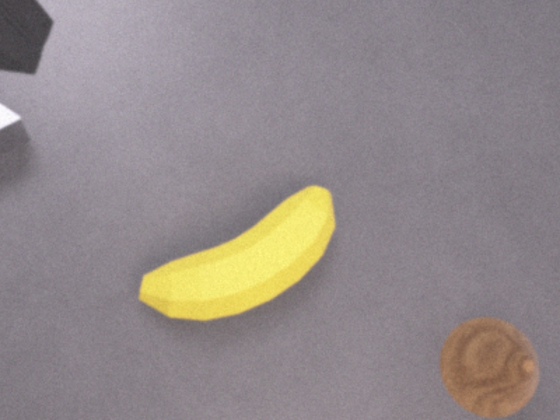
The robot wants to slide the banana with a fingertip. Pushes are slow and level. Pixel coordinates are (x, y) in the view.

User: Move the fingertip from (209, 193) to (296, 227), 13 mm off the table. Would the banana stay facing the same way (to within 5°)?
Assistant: No.
